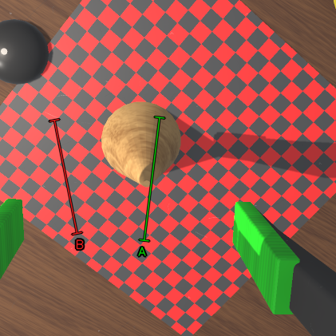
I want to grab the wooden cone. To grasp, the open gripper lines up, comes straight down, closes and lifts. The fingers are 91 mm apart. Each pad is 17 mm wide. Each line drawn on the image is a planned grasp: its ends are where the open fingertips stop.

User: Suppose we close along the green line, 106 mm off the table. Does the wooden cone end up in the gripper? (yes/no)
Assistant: yes
